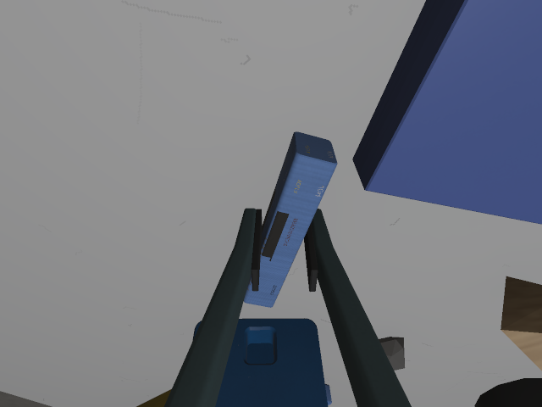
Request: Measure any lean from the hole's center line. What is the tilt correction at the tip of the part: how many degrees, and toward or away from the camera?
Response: 2° away from the camera
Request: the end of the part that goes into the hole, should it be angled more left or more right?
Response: right
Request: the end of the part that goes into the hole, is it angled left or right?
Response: left
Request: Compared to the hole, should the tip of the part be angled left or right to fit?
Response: Right.
